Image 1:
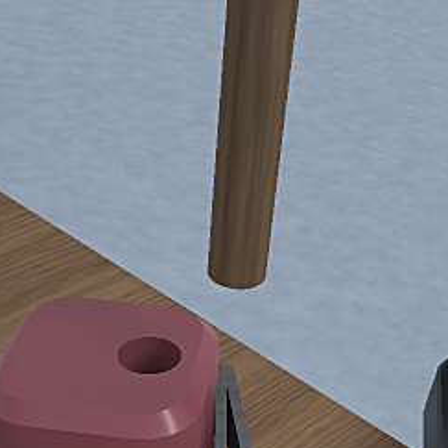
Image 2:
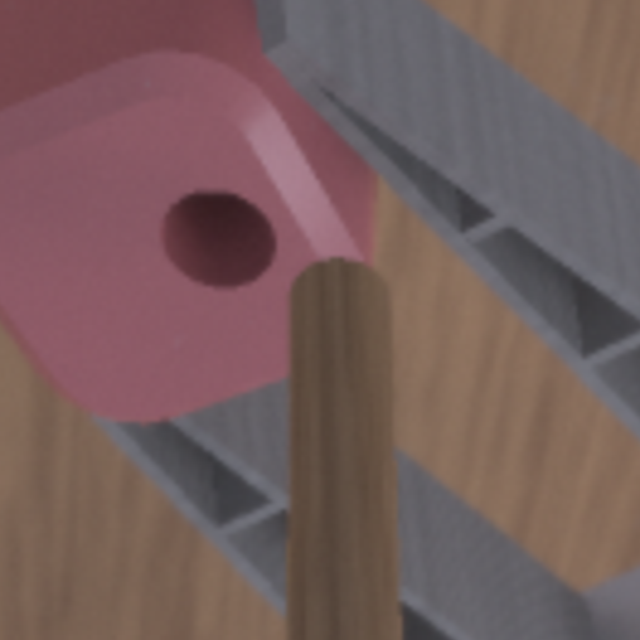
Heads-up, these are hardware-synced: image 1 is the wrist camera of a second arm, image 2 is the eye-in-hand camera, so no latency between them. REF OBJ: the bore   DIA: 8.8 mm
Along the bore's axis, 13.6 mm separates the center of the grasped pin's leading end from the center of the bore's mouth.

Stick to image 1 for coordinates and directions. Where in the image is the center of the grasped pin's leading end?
[236, 273]
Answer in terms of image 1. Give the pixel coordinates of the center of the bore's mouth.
[149, 355]
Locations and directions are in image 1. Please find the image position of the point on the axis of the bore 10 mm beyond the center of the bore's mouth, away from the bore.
[147, 290]
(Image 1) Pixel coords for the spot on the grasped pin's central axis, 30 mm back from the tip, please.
[260, 22]
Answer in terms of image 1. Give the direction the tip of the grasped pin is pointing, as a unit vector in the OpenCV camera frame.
[-0.08, 0.74, 0.67]
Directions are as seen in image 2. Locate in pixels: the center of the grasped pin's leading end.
[340, 301]
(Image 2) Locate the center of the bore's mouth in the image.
[218, 240]
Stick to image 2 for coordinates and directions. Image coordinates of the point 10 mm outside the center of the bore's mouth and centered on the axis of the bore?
[209, 324]
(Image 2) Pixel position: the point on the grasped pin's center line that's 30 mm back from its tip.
[343, 595]
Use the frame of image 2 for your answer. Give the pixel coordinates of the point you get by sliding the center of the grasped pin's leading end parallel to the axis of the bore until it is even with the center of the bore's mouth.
[347, 185]
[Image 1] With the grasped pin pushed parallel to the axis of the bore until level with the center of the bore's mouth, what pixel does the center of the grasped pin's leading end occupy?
[232, 362]
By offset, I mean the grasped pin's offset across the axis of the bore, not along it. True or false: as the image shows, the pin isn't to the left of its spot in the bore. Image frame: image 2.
True
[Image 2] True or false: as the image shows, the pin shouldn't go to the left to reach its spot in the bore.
False
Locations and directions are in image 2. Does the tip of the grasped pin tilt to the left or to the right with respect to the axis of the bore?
Left
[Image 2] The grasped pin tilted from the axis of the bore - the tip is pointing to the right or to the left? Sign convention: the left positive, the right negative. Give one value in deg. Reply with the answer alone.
3
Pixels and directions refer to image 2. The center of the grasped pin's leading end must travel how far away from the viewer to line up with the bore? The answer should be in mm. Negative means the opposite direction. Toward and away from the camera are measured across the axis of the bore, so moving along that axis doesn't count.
6.4
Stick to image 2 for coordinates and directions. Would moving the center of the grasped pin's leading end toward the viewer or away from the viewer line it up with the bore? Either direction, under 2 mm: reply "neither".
Away
